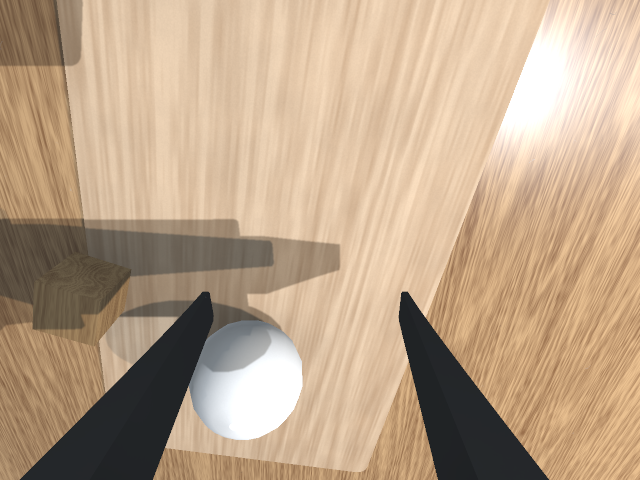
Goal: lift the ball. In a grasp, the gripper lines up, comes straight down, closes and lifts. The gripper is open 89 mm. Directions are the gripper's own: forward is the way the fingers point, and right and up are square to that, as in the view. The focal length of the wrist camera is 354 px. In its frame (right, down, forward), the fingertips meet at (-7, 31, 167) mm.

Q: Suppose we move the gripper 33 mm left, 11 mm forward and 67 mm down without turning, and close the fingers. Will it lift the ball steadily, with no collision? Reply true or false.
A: true
